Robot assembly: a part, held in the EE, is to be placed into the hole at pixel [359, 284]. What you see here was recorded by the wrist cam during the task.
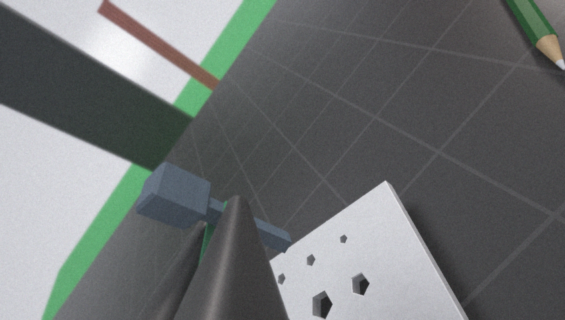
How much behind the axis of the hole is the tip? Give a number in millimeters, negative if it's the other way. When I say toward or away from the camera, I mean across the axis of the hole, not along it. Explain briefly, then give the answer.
Tip at [285, 243], hole at [359, 284]
Gap along the axis ≈ 31.3 mm
Pushed straight in, it lands at [335, 264]
Its miss has a component of 29.1 px away from the viewer
Scale that way ≈ 1.98 px/mm
Offset = 29.1 / 1.98 = 14.7 mm
Answer: 14.7

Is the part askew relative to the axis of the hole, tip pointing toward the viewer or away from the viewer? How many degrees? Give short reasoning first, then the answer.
Tip at [285, 243]
50 mm back along its center line: [165, 193]
If it were straight, that would be at [165, 193]
The difference has a component of 0.4 px away from the viewer
At about 1.03 px/mm, that's 0.4 / 1.03 = 0.4 mm
Its back end leans asin(0.4 / 50) = 0° that way
Answer: 0°

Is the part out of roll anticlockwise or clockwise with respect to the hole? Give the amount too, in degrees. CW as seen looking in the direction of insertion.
Clockwise, 9°

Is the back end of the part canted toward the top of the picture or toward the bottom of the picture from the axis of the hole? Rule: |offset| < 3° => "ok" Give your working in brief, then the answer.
Tip at [285, 243]
50 mm back along its center line: [165, 193]
If it were straight, that would be at [165, 193]
The difference has a component of 0.6 px toward the top of the picture
At about 3.49 px/mm, that's 0.6 / 3.49 = 0.2 mm
Its back end leans asin(0.2 / 50) = 0° that way
Answer: ok

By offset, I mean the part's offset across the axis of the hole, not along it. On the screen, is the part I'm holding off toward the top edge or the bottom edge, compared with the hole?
top

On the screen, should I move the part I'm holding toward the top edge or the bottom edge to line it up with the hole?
bottom
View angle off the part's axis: 50°
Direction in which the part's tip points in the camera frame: [0.72, 0.45, 0.54]
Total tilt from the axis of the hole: 0°
